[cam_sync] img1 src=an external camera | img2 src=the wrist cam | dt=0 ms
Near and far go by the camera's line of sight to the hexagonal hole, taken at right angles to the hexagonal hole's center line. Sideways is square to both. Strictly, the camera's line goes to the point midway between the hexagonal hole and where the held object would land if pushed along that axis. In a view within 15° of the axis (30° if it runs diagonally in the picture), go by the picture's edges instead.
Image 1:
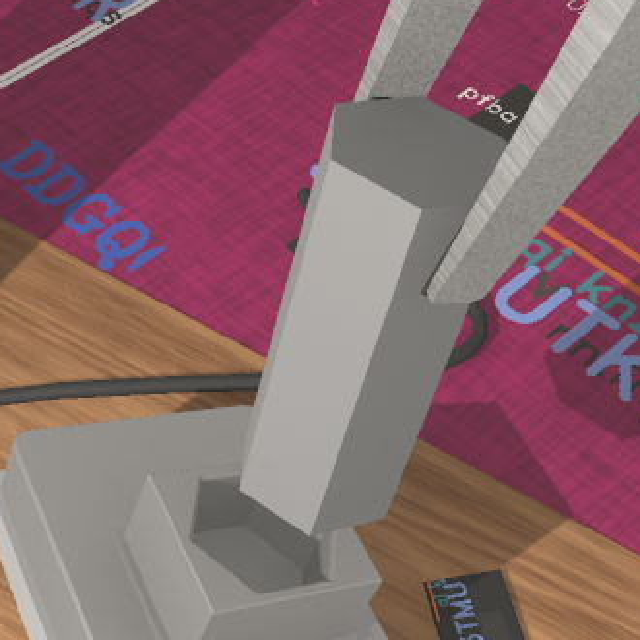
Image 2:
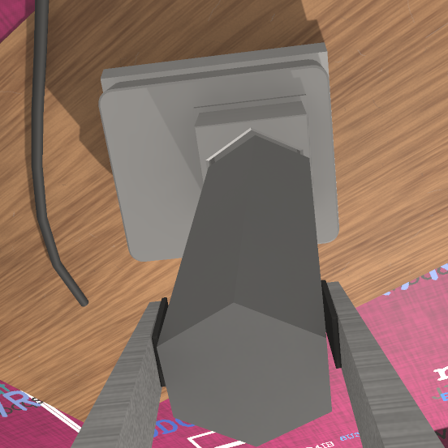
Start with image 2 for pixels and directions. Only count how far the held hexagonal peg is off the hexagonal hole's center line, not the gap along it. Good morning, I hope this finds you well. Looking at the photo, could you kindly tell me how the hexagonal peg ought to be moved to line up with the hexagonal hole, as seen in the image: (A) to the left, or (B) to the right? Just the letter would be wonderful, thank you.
A
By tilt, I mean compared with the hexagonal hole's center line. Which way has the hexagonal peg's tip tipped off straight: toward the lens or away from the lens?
Toward the lens, by 6°.
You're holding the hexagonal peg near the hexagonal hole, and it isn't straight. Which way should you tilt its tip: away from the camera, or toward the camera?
away
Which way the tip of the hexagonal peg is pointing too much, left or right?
It points too much to the right.
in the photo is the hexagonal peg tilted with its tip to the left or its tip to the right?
right
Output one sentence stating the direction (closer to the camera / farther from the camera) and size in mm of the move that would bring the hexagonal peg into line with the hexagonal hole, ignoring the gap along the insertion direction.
Move it 4.5 mm farther from the camera.
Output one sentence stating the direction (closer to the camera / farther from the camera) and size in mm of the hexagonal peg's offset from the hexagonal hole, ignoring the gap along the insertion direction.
The hexagonal peg is 4.5 mm closer to the camera.
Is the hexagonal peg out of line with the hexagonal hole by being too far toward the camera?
Yes
